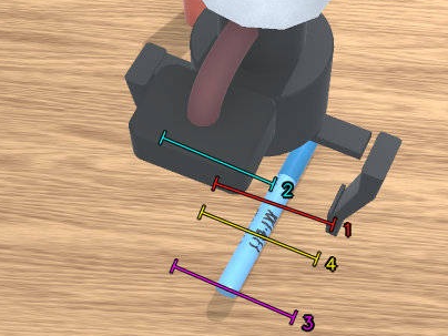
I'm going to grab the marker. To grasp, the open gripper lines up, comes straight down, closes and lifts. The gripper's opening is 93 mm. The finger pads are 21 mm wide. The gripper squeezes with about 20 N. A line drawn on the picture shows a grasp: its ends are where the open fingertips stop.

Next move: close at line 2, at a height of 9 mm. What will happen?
A finger hits the marker on the way in.
